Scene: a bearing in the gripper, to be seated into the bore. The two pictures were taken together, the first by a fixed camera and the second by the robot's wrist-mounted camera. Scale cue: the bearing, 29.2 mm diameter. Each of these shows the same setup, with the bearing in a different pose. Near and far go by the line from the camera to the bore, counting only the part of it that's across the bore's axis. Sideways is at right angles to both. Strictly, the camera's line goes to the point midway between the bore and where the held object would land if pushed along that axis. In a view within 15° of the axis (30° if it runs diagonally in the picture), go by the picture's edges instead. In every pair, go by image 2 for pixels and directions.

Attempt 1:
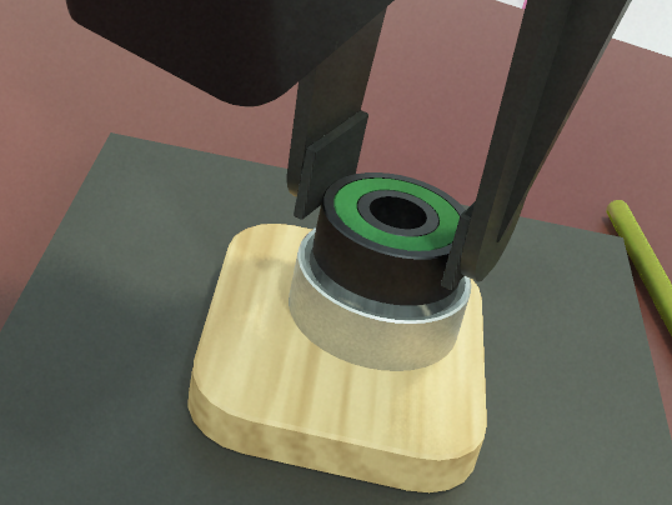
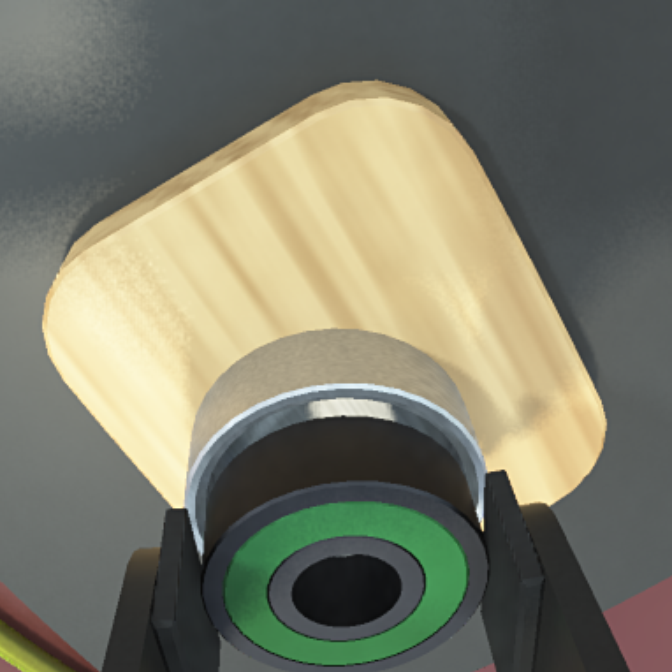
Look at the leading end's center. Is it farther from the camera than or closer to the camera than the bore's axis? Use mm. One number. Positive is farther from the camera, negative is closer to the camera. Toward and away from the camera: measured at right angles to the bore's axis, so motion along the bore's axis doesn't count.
0
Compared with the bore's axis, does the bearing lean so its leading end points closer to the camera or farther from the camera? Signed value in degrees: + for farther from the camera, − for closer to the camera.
0.0
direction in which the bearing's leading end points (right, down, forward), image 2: [0.00, -0.33, 0.94]

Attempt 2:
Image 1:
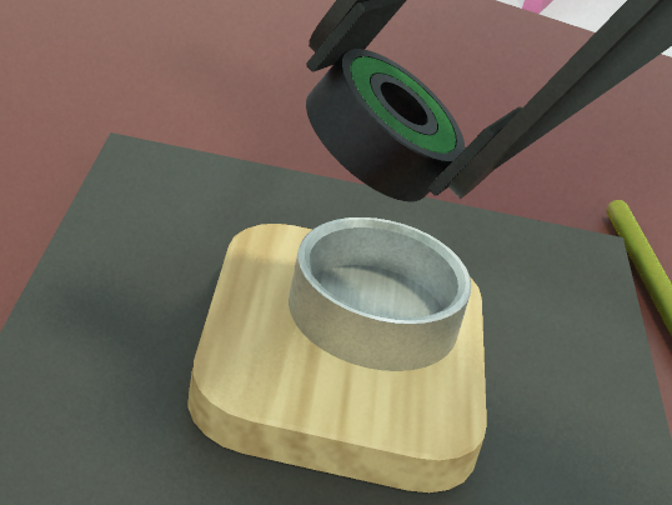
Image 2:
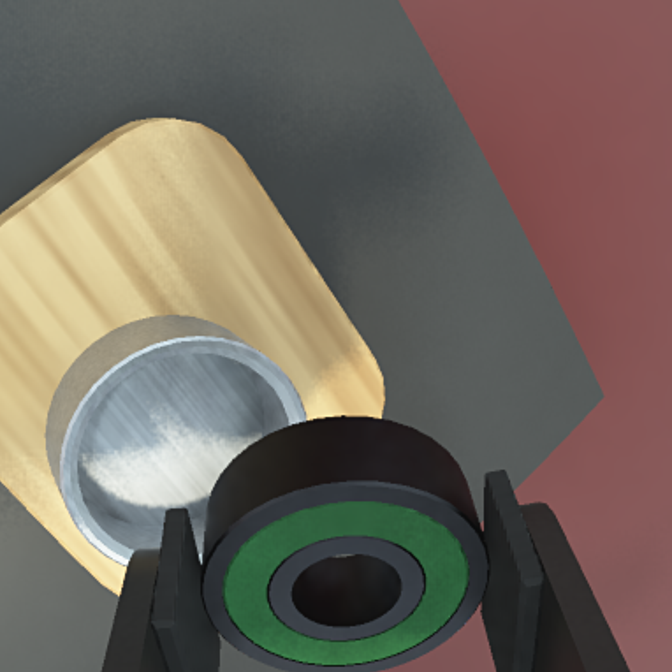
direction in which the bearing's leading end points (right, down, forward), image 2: [0.00, -0.33, 0.94]

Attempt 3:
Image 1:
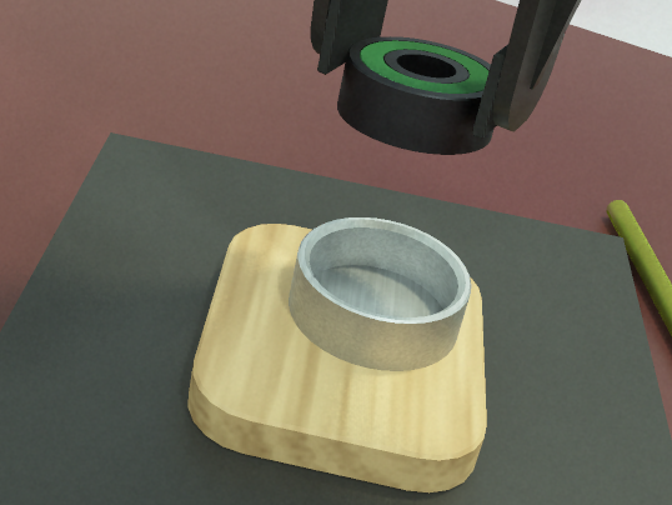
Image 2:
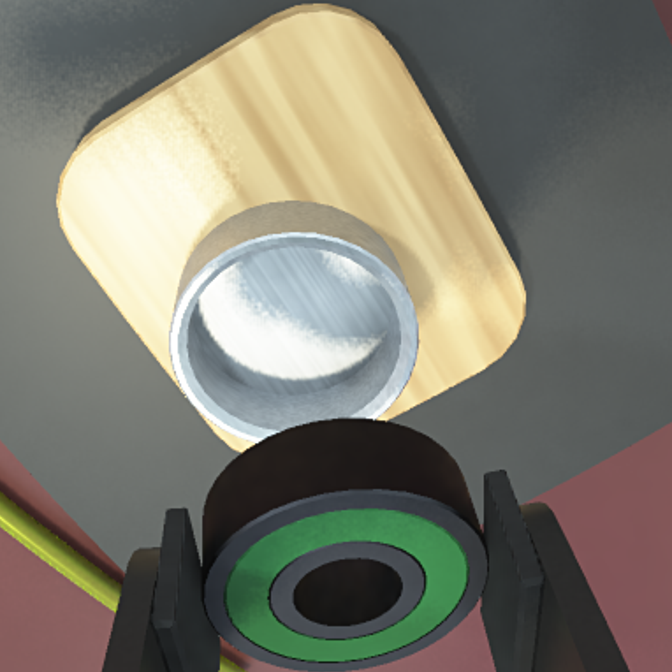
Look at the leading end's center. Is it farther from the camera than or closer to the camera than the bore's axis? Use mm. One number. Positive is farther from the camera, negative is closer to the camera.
5
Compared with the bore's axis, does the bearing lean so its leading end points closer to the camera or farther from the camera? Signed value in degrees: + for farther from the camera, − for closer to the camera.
-3.7
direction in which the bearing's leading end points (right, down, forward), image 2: [-0.04, -0.39, 0.92]

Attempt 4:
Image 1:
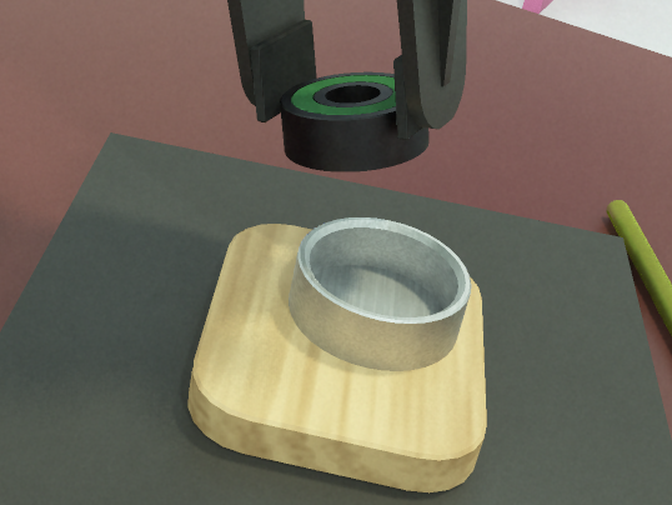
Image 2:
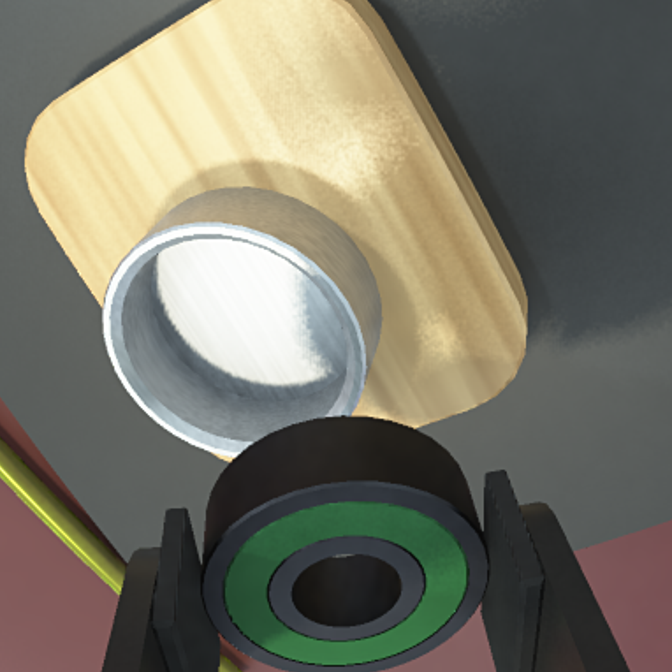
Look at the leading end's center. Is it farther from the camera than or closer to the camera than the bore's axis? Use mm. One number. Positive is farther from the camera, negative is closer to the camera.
4
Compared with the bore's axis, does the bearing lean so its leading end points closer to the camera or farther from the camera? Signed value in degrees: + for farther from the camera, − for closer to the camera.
7.2
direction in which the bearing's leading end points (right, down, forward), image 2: [0.00, -0.33, 0.94]
